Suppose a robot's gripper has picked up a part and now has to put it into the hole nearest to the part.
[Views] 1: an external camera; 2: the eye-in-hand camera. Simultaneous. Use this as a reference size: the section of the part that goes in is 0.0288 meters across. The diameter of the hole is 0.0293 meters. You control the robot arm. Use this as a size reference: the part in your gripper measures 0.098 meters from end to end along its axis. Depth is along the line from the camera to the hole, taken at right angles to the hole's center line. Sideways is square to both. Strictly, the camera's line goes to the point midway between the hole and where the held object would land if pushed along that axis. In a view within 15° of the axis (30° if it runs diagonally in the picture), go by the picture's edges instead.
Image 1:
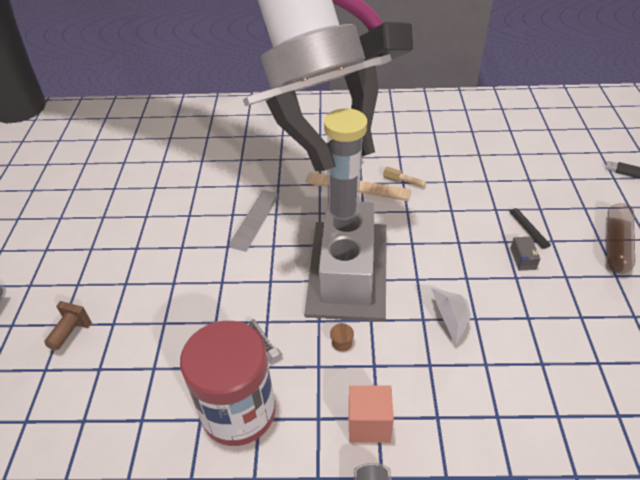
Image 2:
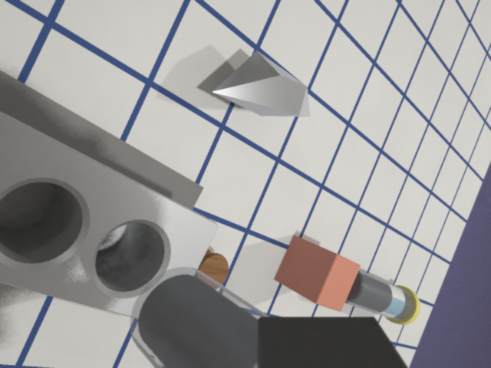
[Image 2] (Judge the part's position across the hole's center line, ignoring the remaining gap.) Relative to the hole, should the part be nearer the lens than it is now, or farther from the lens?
Farther

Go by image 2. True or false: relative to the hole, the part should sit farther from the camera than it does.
True
